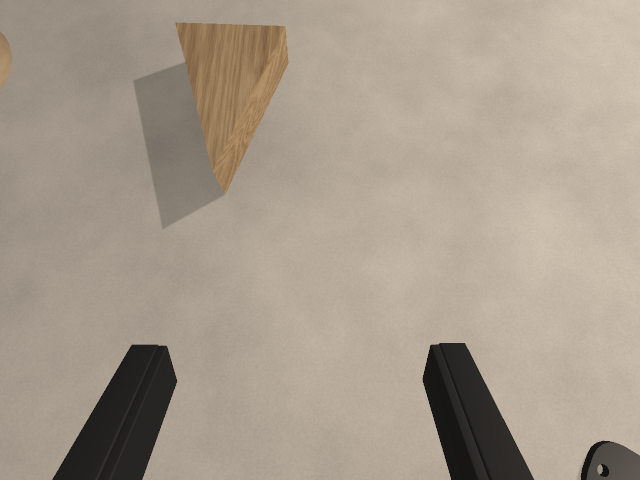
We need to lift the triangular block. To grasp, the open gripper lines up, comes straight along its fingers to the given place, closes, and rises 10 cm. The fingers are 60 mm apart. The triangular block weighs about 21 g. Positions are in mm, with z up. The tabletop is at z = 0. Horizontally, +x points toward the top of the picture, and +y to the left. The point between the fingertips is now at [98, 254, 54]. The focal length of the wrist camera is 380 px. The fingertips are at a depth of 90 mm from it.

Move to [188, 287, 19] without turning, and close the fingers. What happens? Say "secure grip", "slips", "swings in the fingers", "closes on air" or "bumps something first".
secure grip

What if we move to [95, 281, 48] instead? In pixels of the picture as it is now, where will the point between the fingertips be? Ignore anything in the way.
[193, 374]

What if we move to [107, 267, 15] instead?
[267, 336]

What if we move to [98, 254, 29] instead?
[302, 364]

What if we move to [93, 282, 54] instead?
[180, 385]

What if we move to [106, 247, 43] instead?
[328, 331]
